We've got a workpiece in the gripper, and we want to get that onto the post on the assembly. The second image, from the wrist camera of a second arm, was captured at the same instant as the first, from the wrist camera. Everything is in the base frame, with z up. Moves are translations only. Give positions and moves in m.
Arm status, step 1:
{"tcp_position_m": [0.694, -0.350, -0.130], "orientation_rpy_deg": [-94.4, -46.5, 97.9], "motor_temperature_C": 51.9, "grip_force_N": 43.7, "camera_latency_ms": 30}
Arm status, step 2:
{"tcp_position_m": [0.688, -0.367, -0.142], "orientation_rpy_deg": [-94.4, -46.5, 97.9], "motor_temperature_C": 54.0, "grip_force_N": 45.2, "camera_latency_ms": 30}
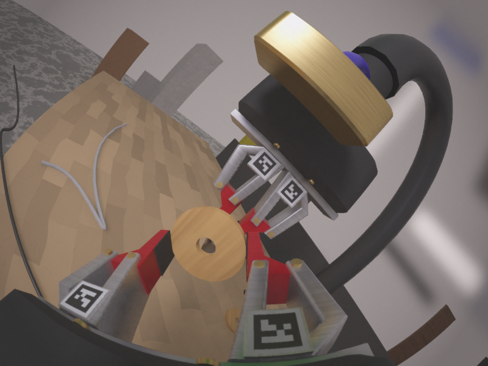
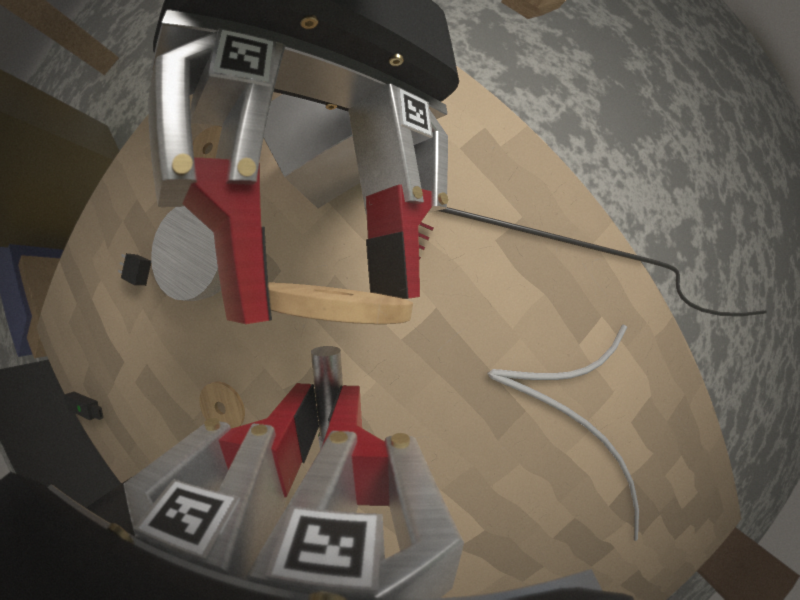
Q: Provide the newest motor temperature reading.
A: 54.0 C
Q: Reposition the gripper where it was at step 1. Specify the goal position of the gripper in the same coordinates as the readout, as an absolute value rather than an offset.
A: [0.694, -0.350, -0.130]
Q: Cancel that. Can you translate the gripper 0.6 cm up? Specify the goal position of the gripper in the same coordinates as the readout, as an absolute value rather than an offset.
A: [0.688, -0.367, -0.136]
